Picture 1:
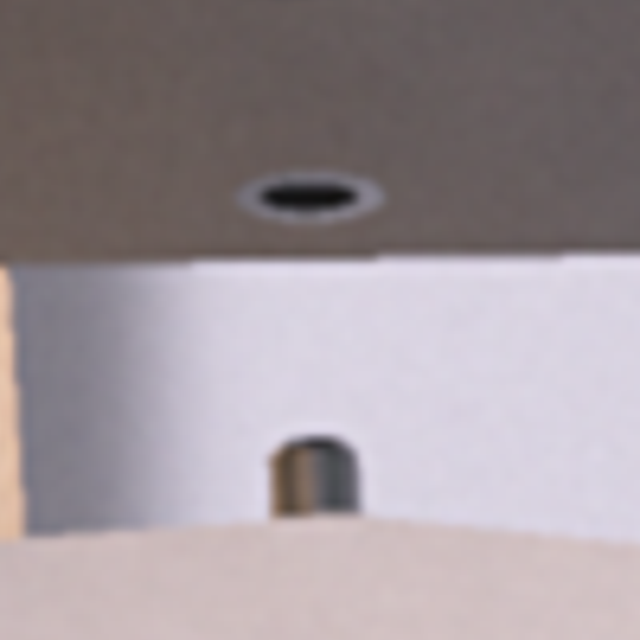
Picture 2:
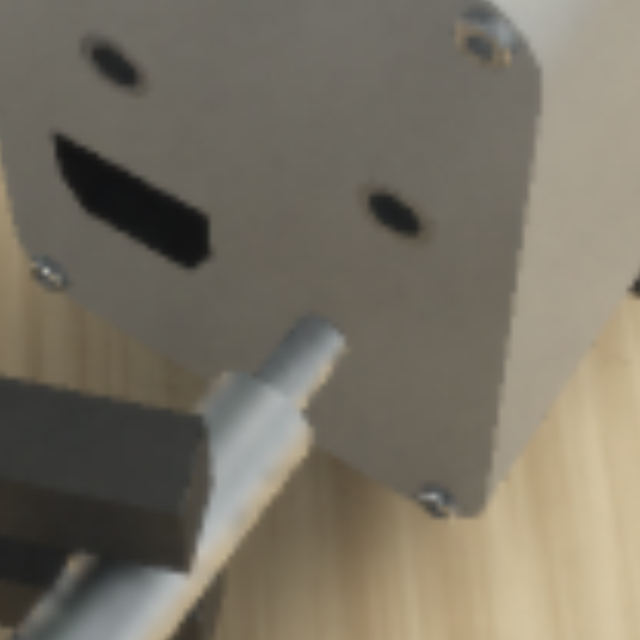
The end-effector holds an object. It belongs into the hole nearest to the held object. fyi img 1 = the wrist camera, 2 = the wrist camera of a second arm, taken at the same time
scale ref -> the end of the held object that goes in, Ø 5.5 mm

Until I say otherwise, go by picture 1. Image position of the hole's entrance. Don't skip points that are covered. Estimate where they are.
(309, 196)
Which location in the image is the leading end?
(312, 442)
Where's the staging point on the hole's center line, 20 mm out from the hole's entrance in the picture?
(311, 525)
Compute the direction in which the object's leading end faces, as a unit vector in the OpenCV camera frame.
[-0.07, -0.92, 0.38]
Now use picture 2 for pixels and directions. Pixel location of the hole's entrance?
(394, 214)
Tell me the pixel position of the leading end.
(326, 329)
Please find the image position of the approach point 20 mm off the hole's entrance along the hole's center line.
(284, 361)
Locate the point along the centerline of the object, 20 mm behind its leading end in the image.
(208, 482)
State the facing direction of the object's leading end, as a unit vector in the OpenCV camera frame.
[0.58, -0.63, 0.52]
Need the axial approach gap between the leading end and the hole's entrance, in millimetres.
14.9
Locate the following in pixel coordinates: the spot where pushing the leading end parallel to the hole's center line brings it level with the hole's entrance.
(407, 220)
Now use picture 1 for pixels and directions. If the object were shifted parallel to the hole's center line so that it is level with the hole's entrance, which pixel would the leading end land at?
(310, 204)
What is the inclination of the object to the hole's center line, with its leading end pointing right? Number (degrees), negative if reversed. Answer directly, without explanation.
-3
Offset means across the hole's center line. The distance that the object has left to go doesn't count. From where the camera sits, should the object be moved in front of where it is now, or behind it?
in front
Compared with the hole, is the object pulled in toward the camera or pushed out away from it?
Pushed out
